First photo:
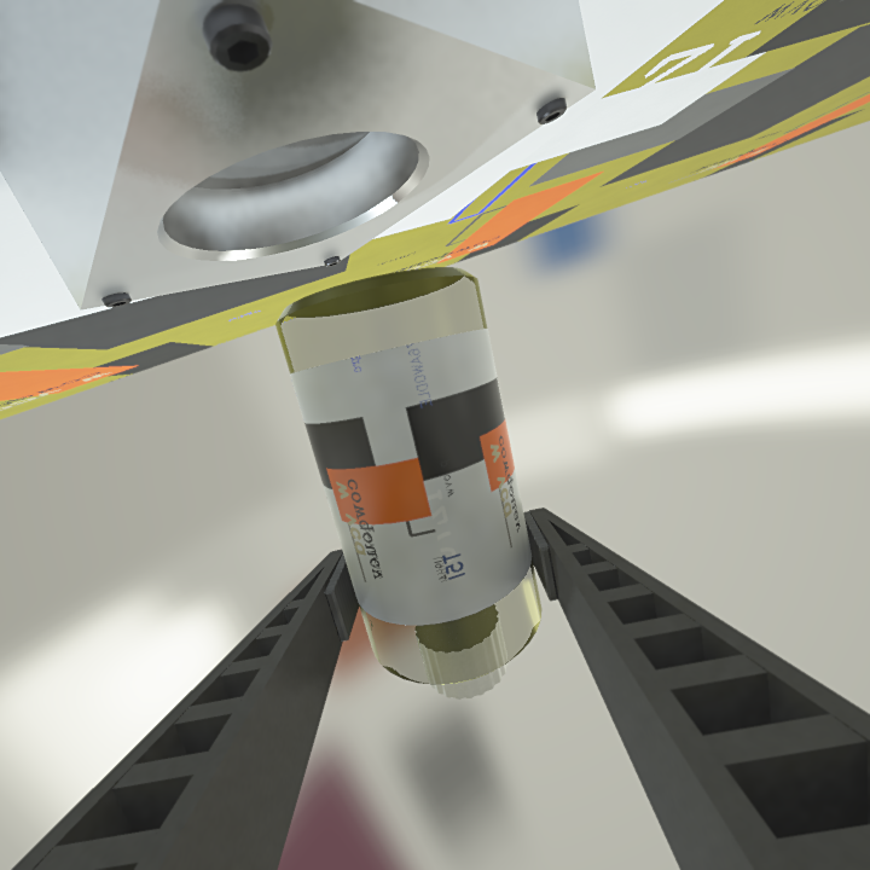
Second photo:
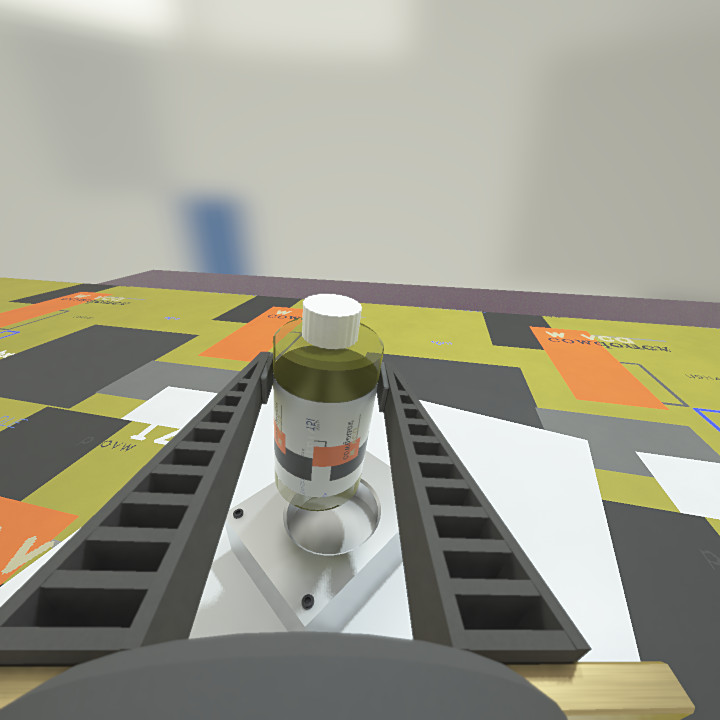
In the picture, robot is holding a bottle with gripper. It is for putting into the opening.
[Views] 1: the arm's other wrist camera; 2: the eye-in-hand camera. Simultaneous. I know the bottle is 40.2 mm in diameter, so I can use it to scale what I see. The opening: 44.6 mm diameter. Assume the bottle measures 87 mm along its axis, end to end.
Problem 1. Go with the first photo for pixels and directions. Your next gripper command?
Swing the bottle's back end 7° right and 4° away from the camera, pivoting on its leading end. Move the bottle 6.9 mm left and 3.4 mm toward the camera. Then push it straight in.
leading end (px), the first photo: (376, 295)
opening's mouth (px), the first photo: (304, 209)
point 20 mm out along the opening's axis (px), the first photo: (348, 320)
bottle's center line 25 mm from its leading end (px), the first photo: (406, 416)
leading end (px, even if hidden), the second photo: (318, 475)
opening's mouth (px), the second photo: (332, 508)
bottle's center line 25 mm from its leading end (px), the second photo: (321, 436)
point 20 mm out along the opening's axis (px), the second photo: (331, 477)
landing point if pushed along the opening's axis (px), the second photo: (320, 501)
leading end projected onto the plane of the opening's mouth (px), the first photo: (342, 203)
